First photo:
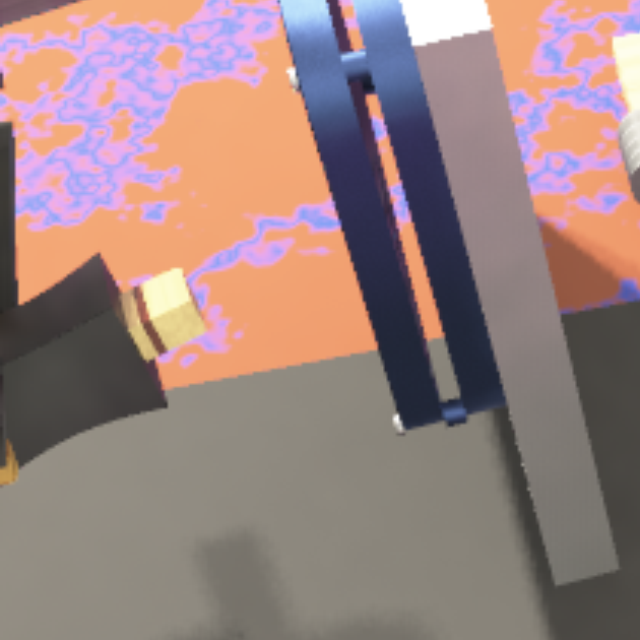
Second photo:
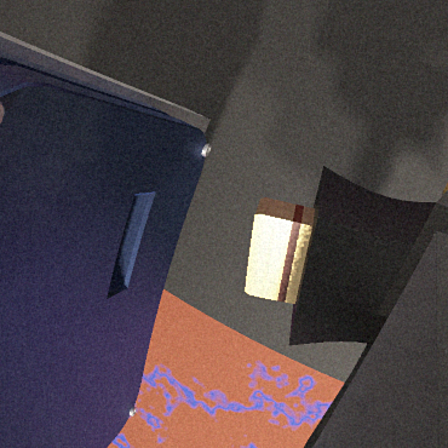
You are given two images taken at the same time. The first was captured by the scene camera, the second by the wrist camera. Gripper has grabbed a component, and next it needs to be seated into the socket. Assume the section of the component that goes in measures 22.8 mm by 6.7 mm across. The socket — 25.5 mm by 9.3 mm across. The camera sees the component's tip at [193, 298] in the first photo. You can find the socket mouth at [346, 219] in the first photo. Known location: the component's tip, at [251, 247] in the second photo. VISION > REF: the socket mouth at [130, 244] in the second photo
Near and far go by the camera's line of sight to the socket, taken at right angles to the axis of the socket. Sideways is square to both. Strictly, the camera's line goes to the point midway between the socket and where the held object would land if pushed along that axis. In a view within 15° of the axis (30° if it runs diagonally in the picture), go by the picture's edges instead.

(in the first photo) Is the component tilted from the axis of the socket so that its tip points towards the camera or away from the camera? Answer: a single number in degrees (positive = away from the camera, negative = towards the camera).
2

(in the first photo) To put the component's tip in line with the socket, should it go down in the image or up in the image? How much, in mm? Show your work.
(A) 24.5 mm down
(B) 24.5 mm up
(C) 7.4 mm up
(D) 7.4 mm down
Tip at [193, 298], socket at [346, 219]
Gap along the axis ≈ 29.8 mm
Pushed straight in, it lands at [355, 259]
Its miss has a component of 40.9 px down in the image
Scale that way ≈ 5.49 px/mm
Offset = 40.9 / 5.49 = 7.4 mm
Answer: C

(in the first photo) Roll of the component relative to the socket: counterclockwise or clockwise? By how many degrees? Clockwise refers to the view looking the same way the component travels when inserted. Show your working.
Across its tip, its midline runs from [185, 283] to [201, 313]
Matched to the socket, that would run from [186, 287] to [200, 309]
So it's rolled about 26° counterclockwise
Answer: 26 deg counterclockwise

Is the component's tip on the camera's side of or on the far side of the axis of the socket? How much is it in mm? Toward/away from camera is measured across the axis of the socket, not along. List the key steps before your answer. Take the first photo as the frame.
The first photo: tip at [193, 298], socket at [346, 219]
The second photo: tip at [251, 247], socket at [130, 244]
Let g be the gap along the axis, d the offset away from the first photo's camera, and s the offset downward in the first photo
s ≈ 7.4 mm
In the first photo it looks 30.2 mm out along the axis: 1.0 g - 0.03 d = 30.2
In the second photo it looks -12.0 mm across the axis (down is positive): 0.44 d - 0.9 s = -12.0
Solving: g = 29.8 mm, d = -12.1 mm
Answer: 12.1 mm to the camera's side

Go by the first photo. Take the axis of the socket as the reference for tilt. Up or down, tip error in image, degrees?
Up 12°

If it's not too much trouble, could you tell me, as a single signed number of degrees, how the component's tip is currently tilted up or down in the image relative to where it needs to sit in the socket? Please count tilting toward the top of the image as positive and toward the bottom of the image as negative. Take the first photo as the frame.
+12°

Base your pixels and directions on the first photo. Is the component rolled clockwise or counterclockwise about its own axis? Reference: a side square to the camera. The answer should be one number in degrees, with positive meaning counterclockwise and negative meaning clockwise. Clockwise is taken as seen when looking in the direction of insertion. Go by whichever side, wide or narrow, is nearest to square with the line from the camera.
-16
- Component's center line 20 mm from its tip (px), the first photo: [92, 347]
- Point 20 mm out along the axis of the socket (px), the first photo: [240, 244]
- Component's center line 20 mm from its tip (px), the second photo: [338, 265]
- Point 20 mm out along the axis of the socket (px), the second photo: [198, 281]
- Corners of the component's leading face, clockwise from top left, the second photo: [260, 198], [249, 273], [244, 291], [255, 214]
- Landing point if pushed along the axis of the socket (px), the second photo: [141, 192]

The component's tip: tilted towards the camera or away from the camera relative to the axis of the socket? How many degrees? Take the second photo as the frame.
4 deg towards

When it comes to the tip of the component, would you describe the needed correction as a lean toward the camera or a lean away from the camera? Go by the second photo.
Away
